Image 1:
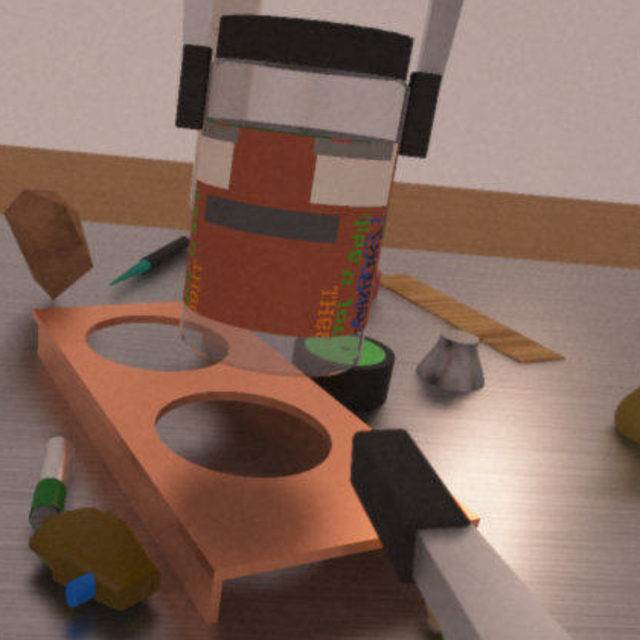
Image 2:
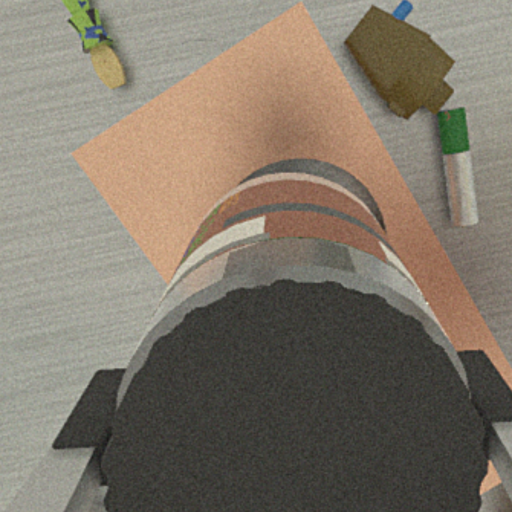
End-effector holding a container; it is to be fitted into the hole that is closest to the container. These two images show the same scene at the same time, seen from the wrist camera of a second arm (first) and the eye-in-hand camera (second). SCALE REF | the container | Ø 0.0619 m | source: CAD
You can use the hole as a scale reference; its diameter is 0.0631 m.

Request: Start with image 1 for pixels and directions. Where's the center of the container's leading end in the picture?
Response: (268, 347)

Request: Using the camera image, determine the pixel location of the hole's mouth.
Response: (243, 430)

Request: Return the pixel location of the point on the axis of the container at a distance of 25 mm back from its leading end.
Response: (279, 276)

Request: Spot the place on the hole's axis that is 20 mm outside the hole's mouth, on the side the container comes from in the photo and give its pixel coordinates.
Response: (250, 379)

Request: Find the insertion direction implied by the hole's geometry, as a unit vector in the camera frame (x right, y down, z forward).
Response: [-0.10, 0.92, 0.38]

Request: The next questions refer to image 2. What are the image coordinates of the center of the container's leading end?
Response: (290, 271)

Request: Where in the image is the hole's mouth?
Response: (301, 247)

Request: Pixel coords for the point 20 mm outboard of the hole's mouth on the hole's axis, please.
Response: (303, 259)

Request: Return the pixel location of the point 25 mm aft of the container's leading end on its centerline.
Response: (291, 301)

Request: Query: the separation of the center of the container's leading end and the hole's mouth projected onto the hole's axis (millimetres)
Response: 32.2

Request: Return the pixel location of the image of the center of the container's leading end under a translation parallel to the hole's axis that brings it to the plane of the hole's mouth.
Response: (289, 250)

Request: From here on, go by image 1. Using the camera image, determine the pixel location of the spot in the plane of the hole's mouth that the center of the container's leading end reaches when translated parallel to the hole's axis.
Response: (256, 430)

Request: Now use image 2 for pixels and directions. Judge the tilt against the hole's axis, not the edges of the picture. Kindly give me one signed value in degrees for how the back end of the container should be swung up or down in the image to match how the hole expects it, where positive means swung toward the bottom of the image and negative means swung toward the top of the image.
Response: -5.2°

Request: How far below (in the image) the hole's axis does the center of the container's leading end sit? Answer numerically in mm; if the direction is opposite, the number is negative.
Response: 1.2

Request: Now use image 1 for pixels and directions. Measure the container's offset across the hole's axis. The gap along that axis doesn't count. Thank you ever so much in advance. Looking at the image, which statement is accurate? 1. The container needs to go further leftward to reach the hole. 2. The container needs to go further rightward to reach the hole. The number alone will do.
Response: 1

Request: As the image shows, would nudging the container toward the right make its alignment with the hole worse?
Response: Yes
